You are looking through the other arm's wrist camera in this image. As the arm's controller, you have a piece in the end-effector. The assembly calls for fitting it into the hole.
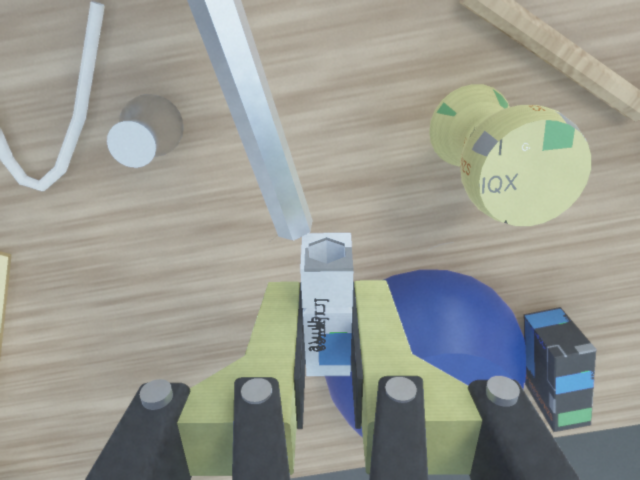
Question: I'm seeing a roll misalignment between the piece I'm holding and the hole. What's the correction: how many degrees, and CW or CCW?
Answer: 6° CCW
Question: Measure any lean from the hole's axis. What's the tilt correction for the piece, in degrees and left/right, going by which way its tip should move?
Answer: 13° left
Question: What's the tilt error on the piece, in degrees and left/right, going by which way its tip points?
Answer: 13° right
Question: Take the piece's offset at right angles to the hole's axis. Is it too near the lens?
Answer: No
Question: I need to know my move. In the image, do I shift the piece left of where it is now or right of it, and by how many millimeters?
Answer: Right of it, 5.4 mm
